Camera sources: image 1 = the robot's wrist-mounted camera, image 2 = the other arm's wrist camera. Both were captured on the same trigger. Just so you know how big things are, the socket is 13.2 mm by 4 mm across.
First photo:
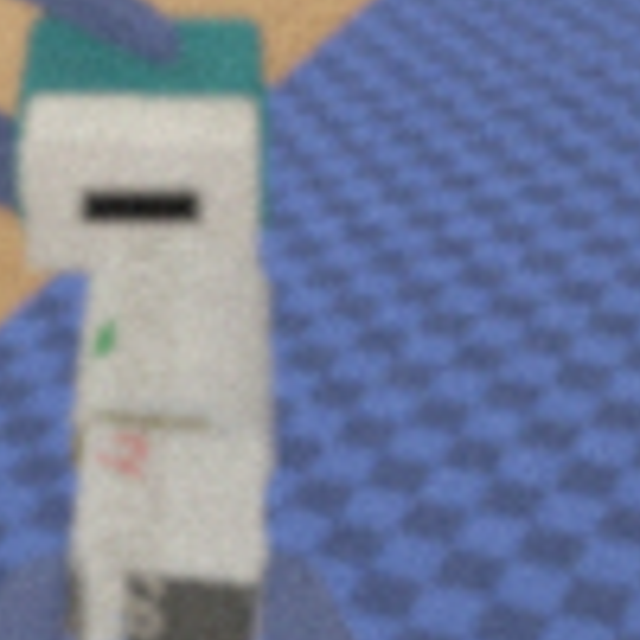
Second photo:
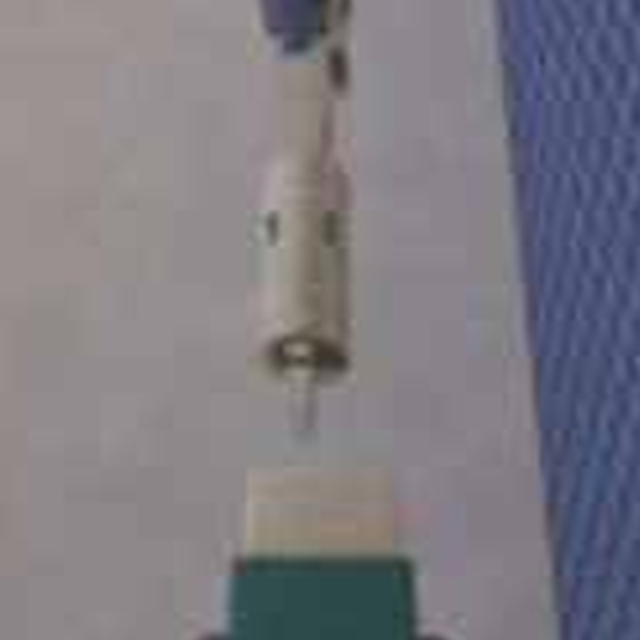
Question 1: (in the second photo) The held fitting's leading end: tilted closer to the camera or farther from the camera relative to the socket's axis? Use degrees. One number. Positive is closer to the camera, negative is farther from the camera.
-1
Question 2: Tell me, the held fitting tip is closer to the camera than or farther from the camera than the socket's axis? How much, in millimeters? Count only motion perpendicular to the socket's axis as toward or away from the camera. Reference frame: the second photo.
Farther, 4.3 mm
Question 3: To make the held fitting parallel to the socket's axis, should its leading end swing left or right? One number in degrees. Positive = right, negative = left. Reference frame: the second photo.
+1
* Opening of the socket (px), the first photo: (140, 207)
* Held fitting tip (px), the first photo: (181, 240)
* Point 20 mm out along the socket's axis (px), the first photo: (136, 326)
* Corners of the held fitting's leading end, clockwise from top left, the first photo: (127, 224), (237, 234), (235, 255), (125, 246)
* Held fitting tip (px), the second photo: (300, 425)
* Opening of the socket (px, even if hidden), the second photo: (323, 507)
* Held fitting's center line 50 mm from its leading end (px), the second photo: (310, 57)
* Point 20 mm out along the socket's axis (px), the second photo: (324, 328)
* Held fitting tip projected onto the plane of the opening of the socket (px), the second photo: (299, 519)
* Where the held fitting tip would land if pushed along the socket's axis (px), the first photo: (181, 183)
